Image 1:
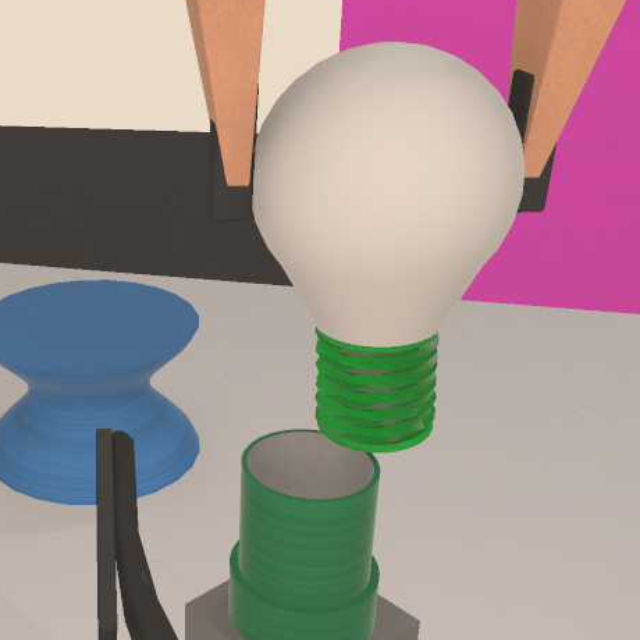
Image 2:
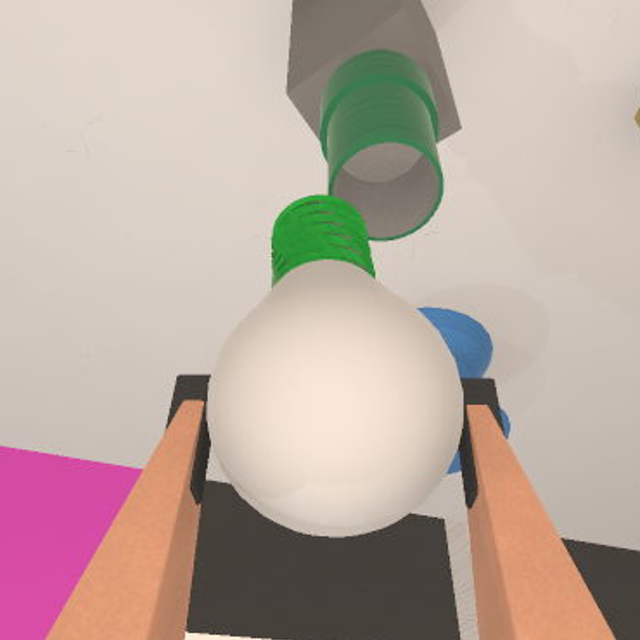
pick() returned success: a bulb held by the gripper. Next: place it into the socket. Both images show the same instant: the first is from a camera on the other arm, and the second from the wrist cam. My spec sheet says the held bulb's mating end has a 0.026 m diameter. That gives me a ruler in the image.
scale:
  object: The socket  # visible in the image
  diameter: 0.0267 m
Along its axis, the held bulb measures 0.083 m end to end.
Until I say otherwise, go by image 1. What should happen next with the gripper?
Swing the bulb's rear end 3 deg to the right, pivoting on its leading end. Shift the bulb 12.9 mm to the left and 15.3 mm nearer to the camera. Then guide it straight in.
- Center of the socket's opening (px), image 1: (309, 463)
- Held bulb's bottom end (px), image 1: (373, 424)
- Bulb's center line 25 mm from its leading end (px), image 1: (376, 324)
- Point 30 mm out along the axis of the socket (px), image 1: (317, 337)
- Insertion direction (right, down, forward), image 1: [0.04, 0.91, 0.42]
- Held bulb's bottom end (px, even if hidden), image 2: (319, 235)
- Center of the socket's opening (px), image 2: (385, 193)
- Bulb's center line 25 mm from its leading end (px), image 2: (325, 300)
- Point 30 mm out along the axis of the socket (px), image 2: (394, 273)
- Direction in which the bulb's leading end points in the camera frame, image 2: [-0.07, -0.81, 0.58]
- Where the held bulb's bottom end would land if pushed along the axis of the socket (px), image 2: (319, 229)
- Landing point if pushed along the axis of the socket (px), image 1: (372, 434)
